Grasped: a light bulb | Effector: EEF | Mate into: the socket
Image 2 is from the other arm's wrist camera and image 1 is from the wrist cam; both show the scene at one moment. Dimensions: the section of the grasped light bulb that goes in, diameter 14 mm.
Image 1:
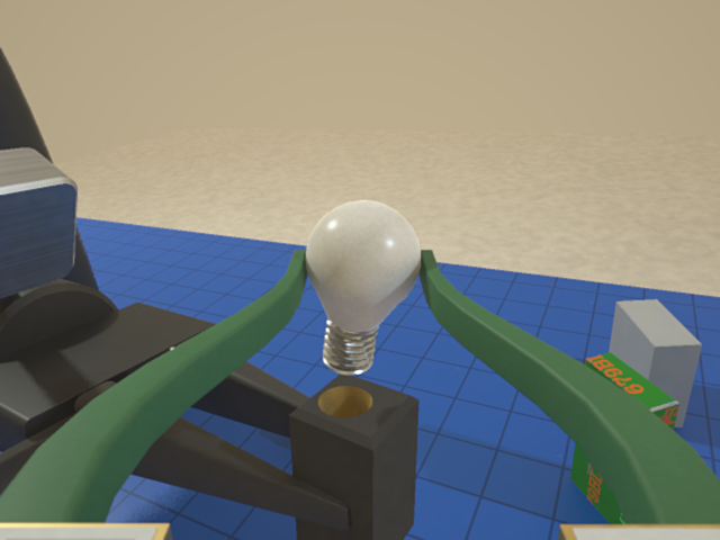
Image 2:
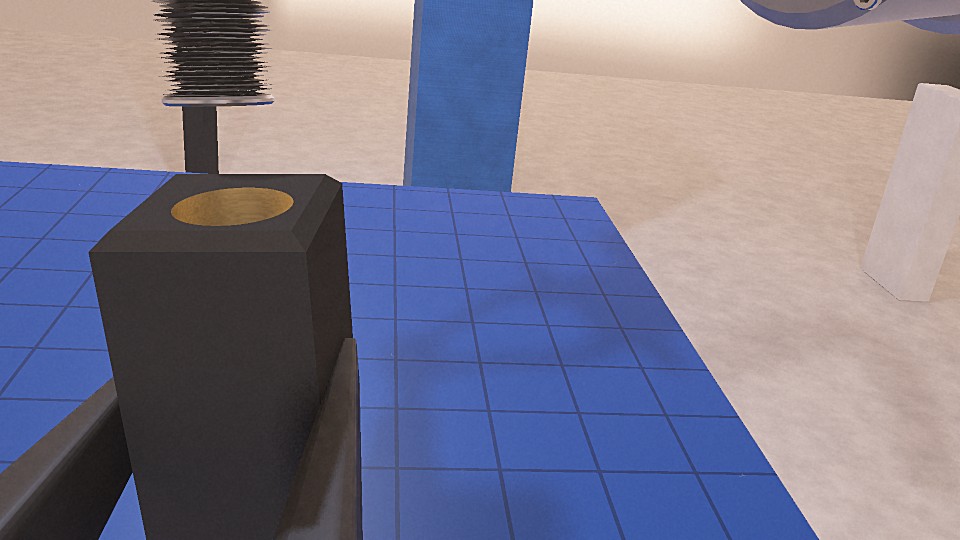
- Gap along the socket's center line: 13.1 mm

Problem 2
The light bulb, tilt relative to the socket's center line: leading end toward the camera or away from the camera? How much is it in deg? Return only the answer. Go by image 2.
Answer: Toward, 9°
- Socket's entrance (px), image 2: (233, 205)
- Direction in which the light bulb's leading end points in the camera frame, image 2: [0.01, 0.97, 0.23]
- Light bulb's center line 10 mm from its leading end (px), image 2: (212, 20)

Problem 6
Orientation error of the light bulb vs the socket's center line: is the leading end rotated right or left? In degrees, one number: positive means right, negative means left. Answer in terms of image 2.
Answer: -3
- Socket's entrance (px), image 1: (345, 401)
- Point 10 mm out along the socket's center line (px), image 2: (223, 129)
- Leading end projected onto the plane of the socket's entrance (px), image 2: (232, 204)
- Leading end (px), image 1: (346, 360)
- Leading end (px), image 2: (219, 104)
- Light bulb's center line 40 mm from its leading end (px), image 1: (368, 224)
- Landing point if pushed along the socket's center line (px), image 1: (347, 401)
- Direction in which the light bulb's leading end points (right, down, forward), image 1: [-0.14, 0.89, 0.44]
